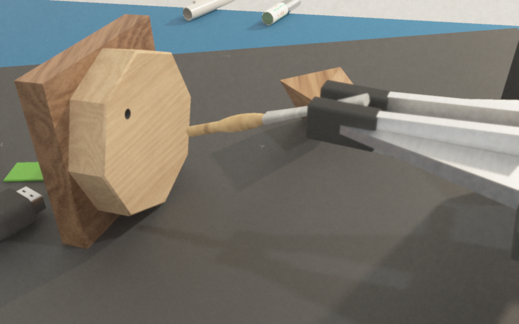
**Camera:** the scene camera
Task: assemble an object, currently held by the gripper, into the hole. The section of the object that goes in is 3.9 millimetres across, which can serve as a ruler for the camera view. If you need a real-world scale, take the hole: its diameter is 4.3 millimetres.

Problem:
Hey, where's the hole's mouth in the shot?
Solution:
(127, 114)
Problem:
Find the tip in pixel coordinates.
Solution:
(189, 131)
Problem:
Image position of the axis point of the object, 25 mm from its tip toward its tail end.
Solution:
(245, 121)
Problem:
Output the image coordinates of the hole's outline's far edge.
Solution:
(130, 114)
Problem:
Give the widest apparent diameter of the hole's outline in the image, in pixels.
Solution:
11
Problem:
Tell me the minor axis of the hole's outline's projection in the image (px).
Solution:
6
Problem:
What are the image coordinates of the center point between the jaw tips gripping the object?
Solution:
(316, 108)
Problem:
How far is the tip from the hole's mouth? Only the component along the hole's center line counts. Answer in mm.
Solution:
26.0 mm
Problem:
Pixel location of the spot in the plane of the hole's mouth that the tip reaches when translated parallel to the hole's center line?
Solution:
(130, 124)
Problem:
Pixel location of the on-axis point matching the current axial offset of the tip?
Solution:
(187, 121)
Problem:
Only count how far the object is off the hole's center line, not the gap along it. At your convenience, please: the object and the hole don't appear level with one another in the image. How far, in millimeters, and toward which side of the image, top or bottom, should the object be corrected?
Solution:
Toward the top, 3.8 mm
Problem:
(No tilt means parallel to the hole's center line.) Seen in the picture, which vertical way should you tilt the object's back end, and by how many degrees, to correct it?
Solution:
Down, 14°
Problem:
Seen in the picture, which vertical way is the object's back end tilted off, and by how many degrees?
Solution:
Up, 14°
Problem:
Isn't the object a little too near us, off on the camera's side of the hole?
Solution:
No
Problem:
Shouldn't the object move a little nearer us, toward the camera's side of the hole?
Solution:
Yes
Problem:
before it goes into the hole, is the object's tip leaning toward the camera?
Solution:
no
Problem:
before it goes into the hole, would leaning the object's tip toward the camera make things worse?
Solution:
no
